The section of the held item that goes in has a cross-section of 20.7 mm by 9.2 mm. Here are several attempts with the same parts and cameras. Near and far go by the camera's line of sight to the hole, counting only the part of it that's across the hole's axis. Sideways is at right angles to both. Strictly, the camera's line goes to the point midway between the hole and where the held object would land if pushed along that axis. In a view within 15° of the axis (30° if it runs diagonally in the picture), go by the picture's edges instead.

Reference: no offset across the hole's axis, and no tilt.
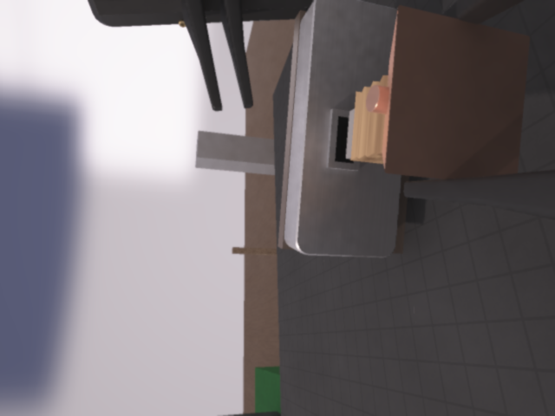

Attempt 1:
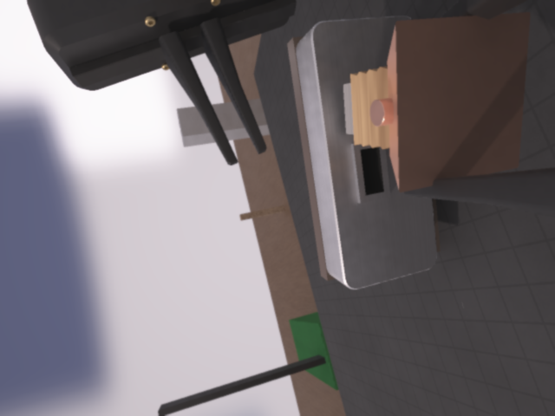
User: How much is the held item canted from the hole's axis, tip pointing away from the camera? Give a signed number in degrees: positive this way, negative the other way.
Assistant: -1
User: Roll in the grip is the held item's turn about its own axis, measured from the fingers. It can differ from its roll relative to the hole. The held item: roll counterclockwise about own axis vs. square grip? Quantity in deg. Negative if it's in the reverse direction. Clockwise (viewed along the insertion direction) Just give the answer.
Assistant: 15
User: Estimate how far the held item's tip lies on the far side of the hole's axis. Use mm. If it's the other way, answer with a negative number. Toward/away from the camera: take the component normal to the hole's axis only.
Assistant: -7.5
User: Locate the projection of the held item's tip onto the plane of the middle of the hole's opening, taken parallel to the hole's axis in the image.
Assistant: [350, 109]
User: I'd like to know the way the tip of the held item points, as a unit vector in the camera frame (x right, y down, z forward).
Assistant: [-0.30, -0.24, 0.92]

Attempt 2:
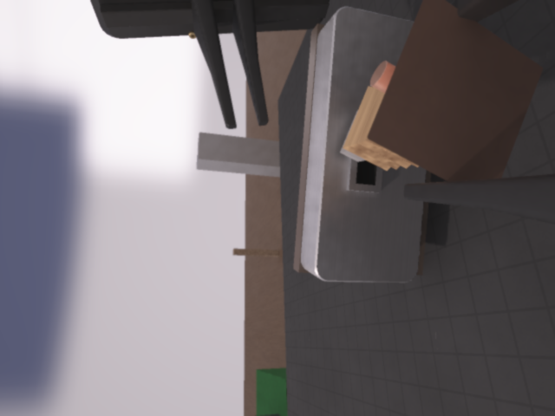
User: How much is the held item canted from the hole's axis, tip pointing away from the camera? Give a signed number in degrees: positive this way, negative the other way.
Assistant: 0
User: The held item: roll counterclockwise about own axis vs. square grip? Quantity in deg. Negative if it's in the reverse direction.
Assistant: -19
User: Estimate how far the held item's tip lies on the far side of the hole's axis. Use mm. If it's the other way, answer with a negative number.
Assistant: -2.9
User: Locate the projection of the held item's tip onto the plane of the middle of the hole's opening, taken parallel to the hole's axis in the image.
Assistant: [355, 136]
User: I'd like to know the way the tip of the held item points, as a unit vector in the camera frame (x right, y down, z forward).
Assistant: [-0.25, -0.04, 0.97]

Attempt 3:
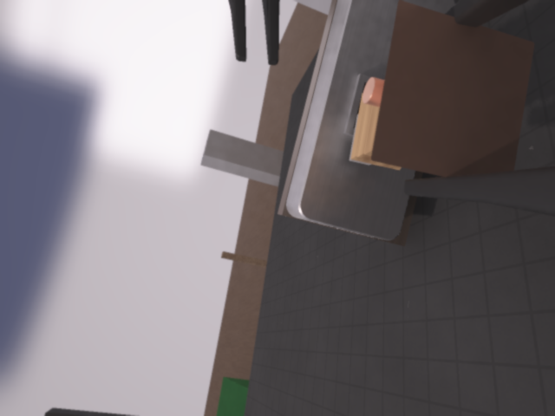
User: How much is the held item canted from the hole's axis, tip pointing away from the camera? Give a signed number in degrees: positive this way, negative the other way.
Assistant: 3
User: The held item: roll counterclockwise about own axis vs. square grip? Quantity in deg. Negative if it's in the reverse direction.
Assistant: -6
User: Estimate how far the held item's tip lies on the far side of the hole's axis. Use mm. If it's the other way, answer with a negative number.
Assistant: -9.4
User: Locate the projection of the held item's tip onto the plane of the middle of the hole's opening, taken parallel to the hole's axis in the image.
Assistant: [359, 141]
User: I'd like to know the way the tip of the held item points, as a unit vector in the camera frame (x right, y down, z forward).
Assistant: [-0.18, 0.00, 0.98]
